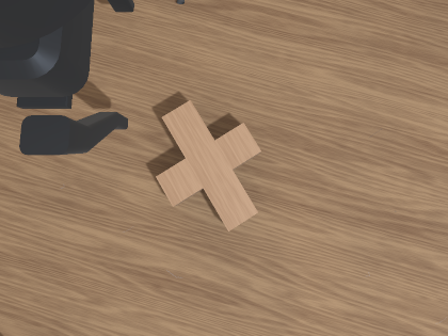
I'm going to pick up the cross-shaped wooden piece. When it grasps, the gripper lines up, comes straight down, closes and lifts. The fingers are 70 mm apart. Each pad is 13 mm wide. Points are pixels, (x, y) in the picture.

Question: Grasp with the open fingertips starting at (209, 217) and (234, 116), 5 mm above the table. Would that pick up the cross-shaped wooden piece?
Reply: Yes.
